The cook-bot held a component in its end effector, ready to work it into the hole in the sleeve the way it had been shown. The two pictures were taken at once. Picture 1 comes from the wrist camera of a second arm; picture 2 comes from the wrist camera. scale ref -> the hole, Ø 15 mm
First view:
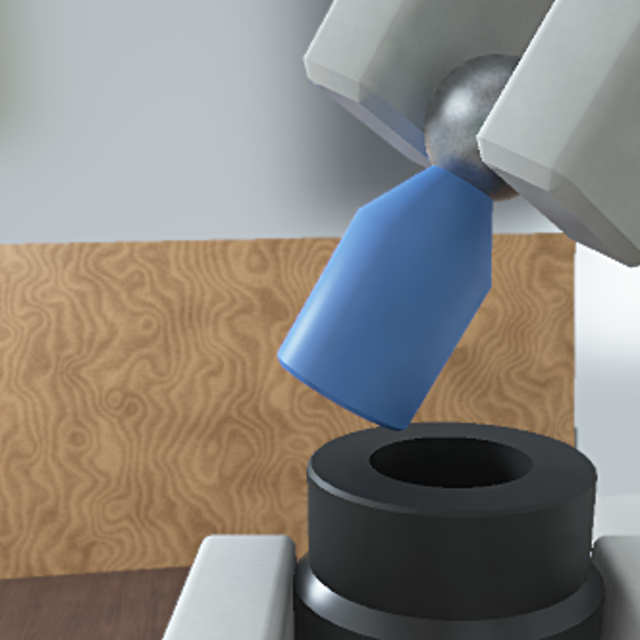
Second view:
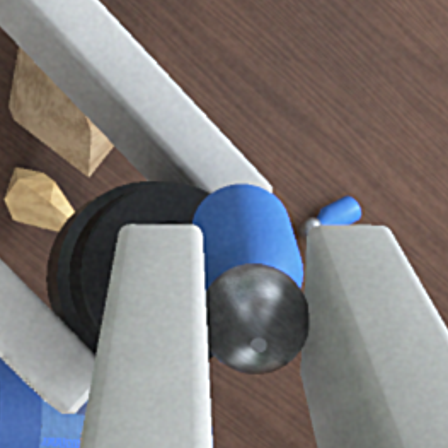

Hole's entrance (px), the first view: (450, 460)
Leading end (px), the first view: (340, 395)
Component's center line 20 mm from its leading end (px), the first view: (453, 199)
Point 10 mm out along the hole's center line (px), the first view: (454, 353)
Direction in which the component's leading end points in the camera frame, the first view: [-0.50, 0.84, 0.18]
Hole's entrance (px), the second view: (172, 274)
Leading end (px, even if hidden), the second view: (240, 228)
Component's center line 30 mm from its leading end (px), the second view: (256, 332)
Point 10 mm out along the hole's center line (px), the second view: (194, 272)
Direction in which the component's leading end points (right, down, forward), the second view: [0.03, -0.31, 0.95]
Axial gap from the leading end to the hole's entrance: 5.7 mm
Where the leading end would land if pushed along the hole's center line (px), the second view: (226, 231)
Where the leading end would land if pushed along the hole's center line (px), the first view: (340, 455)
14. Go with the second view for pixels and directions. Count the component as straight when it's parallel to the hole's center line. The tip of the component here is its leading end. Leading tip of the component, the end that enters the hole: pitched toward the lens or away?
Away
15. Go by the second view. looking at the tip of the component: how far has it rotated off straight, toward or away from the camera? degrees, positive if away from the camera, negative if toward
+21°
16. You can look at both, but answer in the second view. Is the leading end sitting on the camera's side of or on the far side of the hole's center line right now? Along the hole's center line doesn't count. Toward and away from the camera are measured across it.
Far side
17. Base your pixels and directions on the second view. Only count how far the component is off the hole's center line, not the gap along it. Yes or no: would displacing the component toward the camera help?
Yes
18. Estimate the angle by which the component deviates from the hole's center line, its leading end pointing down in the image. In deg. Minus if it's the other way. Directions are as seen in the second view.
-23
